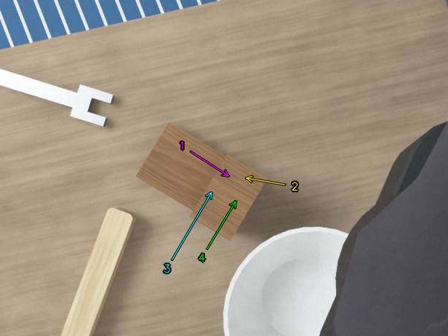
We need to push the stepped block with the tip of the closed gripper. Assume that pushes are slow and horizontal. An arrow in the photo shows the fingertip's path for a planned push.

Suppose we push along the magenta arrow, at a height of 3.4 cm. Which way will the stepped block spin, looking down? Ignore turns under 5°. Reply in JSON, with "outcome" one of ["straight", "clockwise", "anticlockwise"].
{"outcome": "clockwise"}
